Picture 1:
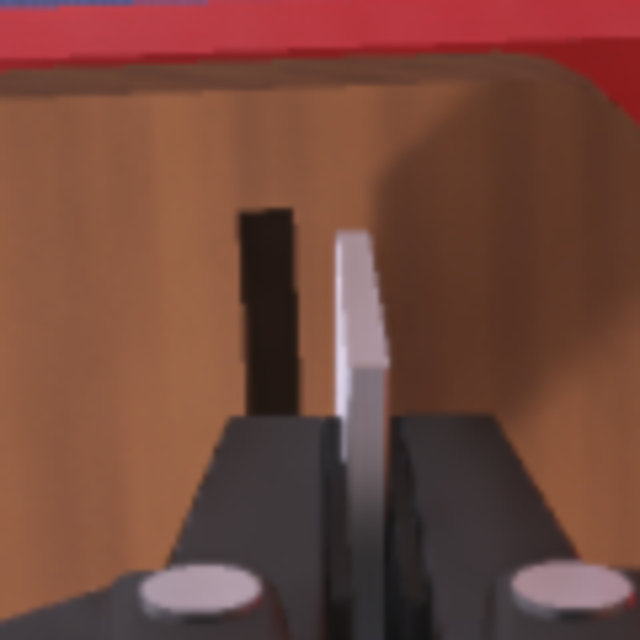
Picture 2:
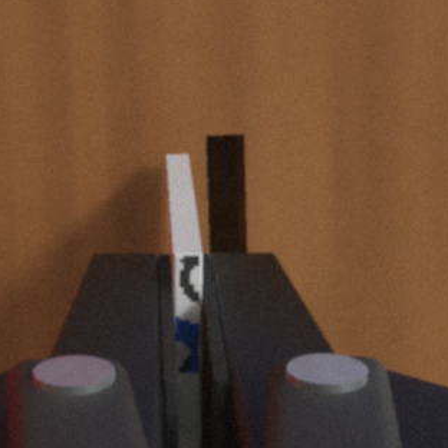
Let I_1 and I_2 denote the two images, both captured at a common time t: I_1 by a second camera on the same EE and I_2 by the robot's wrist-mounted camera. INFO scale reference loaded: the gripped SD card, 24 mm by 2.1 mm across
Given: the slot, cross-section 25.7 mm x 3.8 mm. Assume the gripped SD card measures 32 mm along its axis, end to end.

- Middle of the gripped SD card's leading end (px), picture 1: [352, 407]
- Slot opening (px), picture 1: [273, 393]
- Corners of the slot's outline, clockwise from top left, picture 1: [237, 210], [294, 208], [308, 571], [253, 573]
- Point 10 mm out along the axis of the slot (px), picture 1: [270, 439]
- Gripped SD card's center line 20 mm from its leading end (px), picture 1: [360, 512]
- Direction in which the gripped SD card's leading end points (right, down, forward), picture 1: [-0.03, -0.17, 0.99]
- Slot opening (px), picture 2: [228, 259]
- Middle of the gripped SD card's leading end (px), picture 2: [177, 273]
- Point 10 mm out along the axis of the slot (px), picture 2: [235, 291]
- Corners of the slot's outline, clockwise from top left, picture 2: [205, 135], [244, 134], [250, 378], [213, 380]
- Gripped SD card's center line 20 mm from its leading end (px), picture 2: [182, 348]
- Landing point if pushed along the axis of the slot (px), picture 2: [176, 261]
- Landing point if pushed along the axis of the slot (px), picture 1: [350, 390]

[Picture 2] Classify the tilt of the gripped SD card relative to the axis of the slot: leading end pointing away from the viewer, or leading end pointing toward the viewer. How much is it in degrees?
0°

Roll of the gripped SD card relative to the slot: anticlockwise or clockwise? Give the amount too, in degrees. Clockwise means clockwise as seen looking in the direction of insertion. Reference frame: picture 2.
Clockwise, 2°

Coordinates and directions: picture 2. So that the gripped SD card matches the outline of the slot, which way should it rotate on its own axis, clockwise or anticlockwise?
Anticlockwise
